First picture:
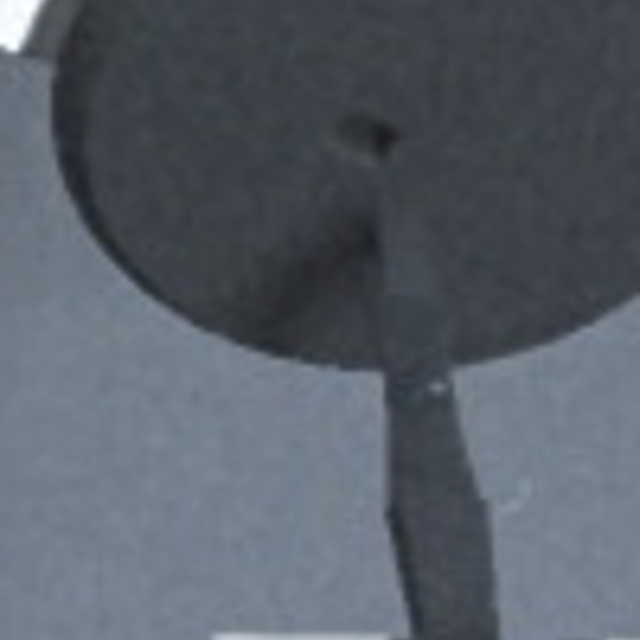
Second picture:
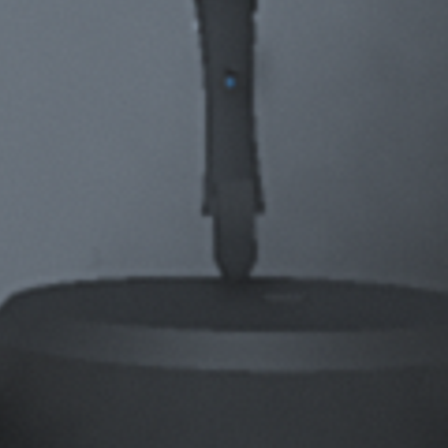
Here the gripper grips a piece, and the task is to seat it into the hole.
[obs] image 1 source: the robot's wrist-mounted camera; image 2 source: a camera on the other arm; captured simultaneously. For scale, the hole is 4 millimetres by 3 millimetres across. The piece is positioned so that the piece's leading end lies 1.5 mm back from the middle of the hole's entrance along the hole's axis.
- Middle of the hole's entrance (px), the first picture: x=363, y=137
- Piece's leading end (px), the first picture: x=392, y=212
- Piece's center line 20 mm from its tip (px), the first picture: x=427, y=443
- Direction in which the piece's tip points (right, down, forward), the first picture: [-0.14, -0.69, 0.71]
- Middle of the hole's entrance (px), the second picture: x=285, y=299
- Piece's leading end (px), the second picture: x=236, y=277
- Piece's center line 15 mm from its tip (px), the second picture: x=229, y=107
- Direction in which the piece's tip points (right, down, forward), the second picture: [0.04, 1.00, -0.02]
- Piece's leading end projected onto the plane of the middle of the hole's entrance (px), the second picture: x=235, y=294
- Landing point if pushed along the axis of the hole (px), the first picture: x=391, y=197
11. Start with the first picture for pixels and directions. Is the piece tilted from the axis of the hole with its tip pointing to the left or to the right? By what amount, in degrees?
3.6° left
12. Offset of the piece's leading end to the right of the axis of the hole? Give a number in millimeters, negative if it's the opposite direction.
1.6
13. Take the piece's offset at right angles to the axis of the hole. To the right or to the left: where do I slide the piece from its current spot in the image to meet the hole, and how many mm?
To the left, 1.6 mm
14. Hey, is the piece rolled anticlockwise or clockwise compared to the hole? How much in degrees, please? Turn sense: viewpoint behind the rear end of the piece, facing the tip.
Unclear from this view: probably between 10.0° anticlockwise and 45.0° anticlockwise. A closer look or another angle would help.
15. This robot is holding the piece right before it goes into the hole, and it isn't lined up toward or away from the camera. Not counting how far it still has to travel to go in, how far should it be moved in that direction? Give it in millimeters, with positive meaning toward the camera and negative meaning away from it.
+5.3 mm
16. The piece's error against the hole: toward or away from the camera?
Away
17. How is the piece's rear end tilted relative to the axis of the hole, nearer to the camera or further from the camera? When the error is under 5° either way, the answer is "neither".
neither
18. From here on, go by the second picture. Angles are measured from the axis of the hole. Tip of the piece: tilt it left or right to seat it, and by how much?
Left by 3.3°
